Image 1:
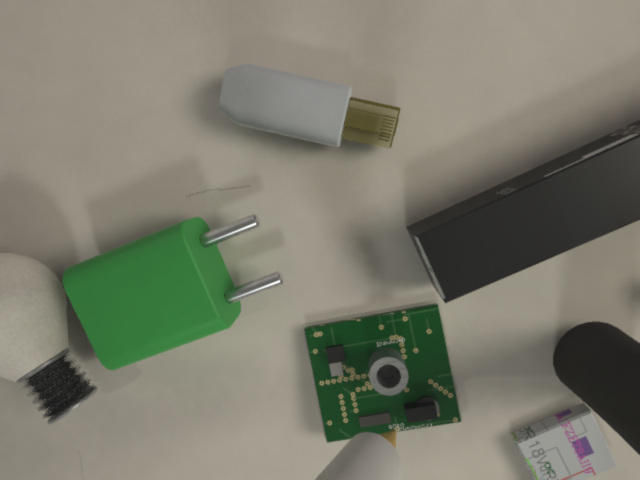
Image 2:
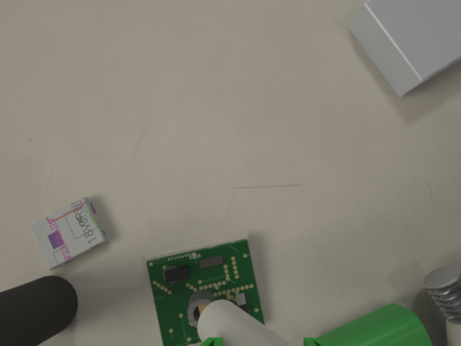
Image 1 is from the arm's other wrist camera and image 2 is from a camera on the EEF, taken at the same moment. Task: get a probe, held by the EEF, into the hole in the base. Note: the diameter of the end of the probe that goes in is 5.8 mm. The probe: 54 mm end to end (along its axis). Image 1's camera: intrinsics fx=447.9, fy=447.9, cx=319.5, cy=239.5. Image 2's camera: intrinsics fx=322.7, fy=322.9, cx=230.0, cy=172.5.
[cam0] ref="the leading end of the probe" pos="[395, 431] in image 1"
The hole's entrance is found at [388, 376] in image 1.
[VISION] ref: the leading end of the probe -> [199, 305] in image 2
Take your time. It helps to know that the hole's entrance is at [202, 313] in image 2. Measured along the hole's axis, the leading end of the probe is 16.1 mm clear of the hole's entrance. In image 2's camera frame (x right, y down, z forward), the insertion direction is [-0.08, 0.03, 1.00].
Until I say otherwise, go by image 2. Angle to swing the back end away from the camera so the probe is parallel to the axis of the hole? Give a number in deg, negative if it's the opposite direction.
3

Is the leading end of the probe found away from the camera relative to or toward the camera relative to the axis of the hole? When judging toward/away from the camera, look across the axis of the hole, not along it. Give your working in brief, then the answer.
Image 2: tip at [199, 305], hole at [202, 313]
Image 1: tip at [395, 431], hole at [388, 376]
Let g be the gap along the axis, d the offset away from image 2's camera, and s the offset to the right in image 2
s ≈ -1.2 mm
In image 2 it looks -2.6 mm out along the axis: 0.37 g + 0.93 d + 0.01 s = -2.6
In image 1 it looks 13.9 mm out along the axis: 0.31 g - 0.93 d - 0.21 s = 13.9
Solving: g = 16.3 mm, d = -9.3 mm
Answer: Toward

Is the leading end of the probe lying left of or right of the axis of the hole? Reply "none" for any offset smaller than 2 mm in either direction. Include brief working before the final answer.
Tip at [199, 305], hole at [202, 313]
Gap along the axis ≈ 16.1 mm
Pushed straight in, it lands at [200, 290]
Its miss has a component of 2.9 px left
Scale that way ≈ 2.54 px/mm
Offset = 2.9 / 2.54 = 1.1 mm
Answer: none

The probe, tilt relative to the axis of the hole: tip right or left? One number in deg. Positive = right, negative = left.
-22
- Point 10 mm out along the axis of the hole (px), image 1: [390, 388]
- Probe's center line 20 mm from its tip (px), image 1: [367, 469]
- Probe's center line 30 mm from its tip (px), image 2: [239, 341]
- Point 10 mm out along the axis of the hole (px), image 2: [202, 324]
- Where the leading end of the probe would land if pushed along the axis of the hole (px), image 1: [391, 407]
